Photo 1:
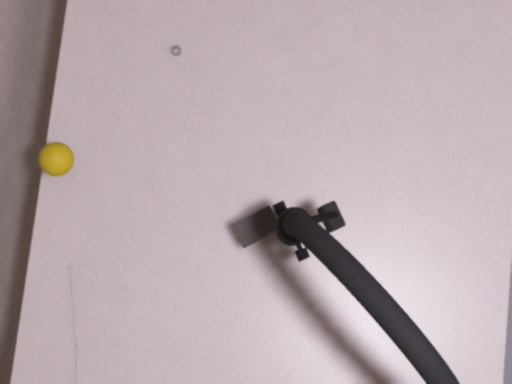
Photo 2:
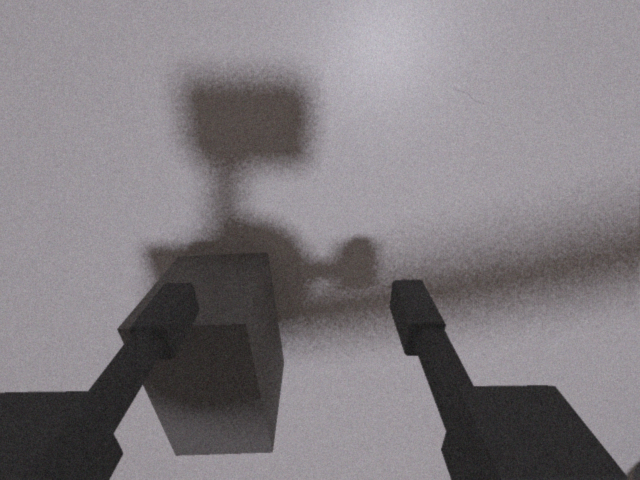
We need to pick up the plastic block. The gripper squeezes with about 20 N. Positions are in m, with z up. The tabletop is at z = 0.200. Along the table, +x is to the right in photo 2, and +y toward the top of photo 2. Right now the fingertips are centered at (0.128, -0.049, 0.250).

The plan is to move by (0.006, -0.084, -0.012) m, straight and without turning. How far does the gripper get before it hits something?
About 0.004 m

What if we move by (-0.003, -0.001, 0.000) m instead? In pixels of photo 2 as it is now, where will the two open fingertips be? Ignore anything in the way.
(189, 299) and (381, 296)

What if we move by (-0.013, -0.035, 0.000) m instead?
(181, 366) and (350, 364)

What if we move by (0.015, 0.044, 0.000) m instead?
(222, 171) and (460, 167)
